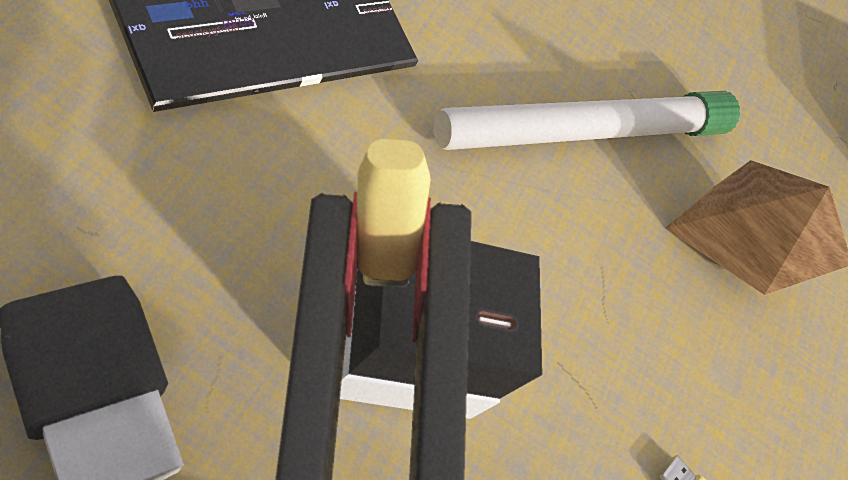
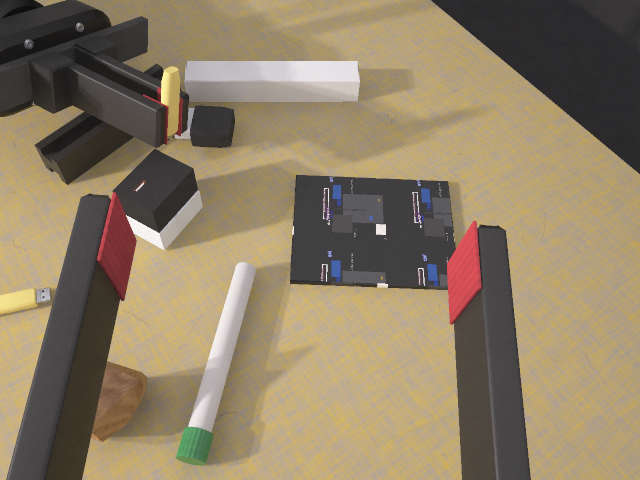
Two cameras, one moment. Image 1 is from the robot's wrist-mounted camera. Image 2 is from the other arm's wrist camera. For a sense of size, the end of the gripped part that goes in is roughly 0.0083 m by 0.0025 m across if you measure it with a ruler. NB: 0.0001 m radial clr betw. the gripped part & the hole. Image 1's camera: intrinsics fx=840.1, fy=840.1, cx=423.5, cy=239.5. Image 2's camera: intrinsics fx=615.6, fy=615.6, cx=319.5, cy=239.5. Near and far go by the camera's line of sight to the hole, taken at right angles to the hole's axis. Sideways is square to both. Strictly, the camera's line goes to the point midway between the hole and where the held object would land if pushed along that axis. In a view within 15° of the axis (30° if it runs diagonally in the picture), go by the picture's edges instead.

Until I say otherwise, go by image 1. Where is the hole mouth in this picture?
x=497, y=320
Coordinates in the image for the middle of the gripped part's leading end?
x=385, y=280
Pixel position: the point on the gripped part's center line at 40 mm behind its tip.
x=395, y=161
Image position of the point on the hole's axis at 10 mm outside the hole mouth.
x=521, y=302
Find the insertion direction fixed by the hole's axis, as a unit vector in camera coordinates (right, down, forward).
[-0.38, 0.41, 0.83]
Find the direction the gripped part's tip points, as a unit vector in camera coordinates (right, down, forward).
[-0.07, 0.45, 0.89]
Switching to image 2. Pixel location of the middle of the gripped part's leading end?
x=168, y=142
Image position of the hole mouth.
x=139, y=185
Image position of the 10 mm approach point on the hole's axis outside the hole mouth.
x=135, y=173
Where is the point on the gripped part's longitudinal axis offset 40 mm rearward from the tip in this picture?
x=171, y=73
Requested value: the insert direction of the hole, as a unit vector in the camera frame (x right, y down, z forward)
[-0.04, 0.55, 0.83]
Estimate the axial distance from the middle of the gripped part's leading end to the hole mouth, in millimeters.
8.1 mm
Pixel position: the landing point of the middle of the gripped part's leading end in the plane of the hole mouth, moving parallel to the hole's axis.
x=171, y=153
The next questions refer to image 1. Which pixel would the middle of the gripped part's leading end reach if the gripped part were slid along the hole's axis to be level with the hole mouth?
x=371, y=296
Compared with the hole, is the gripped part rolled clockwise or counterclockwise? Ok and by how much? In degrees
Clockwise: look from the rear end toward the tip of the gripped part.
0°
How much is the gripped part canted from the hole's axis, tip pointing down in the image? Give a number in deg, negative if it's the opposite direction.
13
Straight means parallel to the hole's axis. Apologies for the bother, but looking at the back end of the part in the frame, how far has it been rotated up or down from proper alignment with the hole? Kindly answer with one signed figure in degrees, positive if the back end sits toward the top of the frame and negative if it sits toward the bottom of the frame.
+13°
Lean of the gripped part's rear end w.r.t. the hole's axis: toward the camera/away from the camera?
Toward
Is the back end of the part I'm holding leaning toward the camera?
Yes.
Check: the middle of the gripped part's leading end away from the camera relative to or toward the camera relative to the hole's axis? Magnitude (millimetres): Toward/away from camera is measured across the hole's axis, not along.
Toward, 17.8 mm
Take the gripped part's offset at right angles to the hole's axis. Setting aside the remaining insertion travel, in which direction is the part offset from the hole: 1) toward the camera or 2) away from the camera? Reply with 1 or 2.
1
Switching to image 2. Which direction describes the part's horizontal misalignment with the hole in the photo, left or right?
Right
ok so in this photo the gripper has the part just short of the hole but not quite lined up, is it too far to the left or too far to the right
too far to the right
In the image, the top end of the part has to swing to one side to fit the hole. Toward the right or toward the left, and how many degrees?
Toward the left, 14°
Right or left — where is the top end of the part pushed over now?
It is pushed over to the right.
